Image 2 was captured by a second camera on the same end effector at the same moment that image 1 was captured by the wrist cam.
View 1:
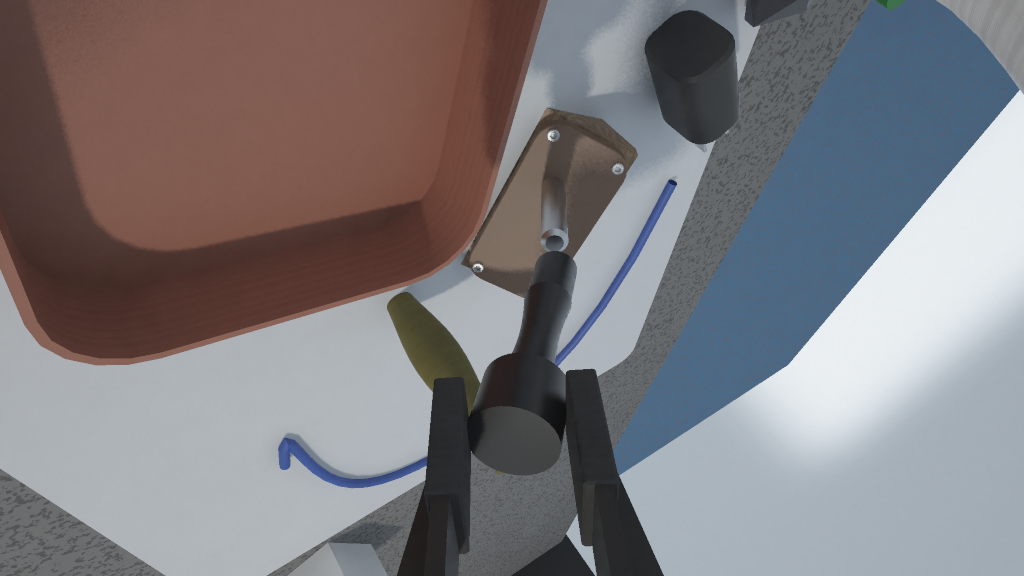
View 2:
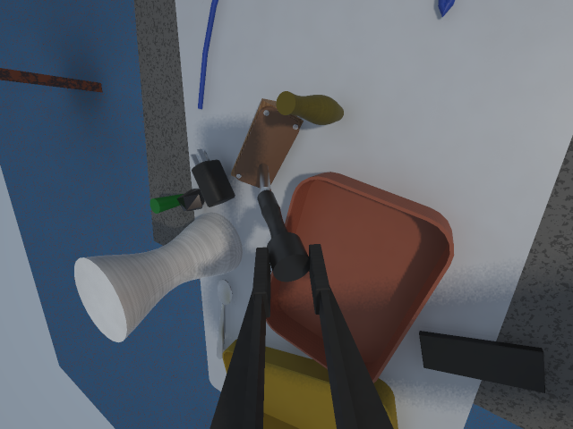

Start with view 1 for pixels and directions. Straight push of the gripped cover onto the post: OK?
No. Swing the gripped cover's tail end 8° to the right, pivoting on its leading end. Shift the gripped cover 2.9 mm nearer to the camera. Then slide it straight on.
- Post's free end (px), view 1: (554, 243)
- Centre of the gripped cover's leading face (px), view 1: (556, 268)
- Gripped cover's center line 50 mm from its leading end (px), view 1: (531, 368)
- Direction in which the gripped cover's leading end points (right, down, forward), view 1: [0.19, -0.56, 0.81]
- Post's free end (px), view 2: (265, 192)
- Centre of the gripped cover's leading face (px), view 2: (265, 197)
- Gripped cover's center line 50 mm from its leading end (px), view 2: (281, 238)
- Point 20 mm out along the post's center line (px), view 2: (267, 206)
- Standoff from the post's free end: 11.6 mm
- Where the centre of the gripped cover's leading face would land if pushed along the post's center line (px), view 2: (265, 189)
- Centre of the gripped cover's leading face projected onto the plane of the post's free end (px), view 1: (555, 250)
